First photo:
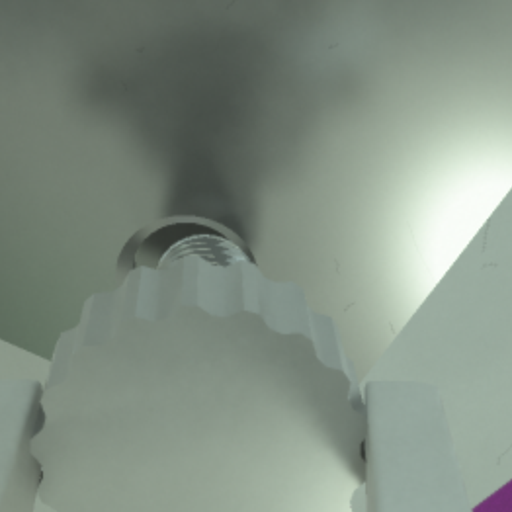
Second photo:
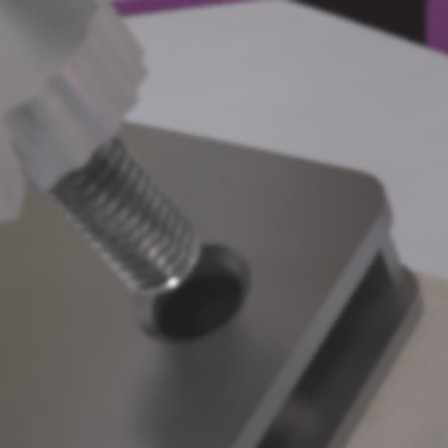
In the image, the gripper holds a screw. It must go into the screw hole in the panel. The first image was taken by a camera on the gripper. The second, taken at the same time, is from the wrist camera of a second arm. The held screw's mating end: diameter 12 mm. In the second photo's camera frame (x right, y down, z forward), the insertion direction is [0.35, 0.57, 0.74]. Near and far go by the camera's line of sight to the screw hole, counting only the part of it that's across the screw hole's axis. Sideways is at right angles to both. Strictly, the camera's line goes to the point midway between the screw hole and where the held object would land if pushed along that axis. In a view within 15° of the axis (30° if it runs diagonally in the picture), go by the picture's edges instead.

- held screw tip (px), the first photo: (205, 280)
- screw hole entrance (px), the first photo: (187, 279)
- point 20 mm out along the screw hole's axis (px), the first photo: (177, 378)
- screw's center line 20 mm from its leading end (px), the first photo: (204, 358)
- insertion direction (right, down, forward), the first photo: [-0.03, -0.60, 0.80]
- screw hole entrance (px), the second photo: (191, 292)
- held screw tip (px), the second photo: (164, 262)
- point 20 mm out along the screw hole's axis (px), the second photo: (134, 194)
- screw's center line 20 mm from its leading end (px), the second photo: (84, 164)
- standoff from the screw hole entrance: 4.3 mm
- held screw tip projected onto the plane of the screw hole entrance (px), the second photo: (175, 282)
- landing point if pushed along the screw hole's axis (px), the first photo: (206, 261)

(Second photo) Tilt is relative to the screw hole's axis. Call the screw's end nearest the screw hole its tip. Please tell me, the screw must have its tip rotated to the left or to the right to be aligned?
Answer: To the left.

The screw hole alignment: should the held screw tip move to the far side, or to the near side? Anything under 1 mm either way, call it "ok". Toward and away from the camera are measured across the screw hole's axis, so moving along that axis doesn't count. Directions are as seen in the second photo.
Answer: near side

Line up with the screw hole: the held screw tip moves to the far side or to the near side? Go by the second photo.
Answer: near side

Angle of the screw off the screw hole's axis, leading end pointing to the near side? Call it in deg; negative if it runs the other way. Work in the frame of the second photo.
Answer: 6

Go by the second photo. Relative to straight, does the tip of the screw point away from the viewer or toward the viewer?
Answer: toward

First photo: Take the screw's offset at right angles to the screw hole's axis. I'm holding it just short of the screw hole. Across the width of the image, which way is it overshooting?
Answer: To the right.
